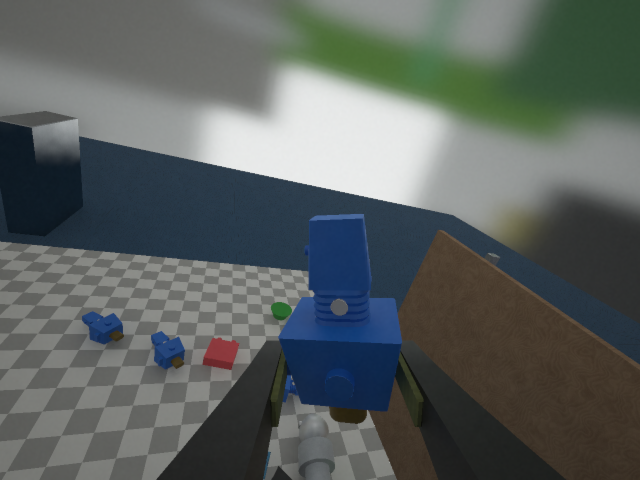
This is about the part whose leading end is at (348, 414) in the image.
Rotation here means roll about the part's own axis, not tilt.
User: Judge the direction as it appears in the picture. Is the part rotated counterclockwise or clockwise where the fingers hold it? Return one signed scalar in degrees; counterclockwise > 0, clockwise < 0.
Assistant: -11
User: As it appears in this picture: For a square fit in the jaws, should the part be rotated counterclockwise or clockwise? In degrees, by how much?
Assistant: 11° counterclockwise
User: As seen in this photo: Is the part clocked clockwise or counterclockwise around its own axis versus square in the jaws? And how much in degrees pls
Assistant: 11° clockwise
